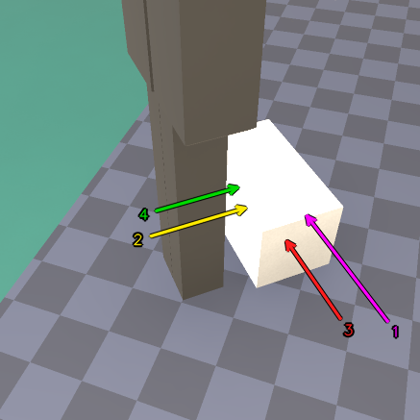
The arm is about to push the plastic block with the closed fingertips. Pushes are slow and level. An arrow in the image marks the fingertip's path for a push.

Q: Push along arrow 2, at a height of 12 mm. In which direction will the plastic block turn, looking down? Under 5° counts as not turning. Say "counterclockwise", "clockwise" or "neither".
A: neither
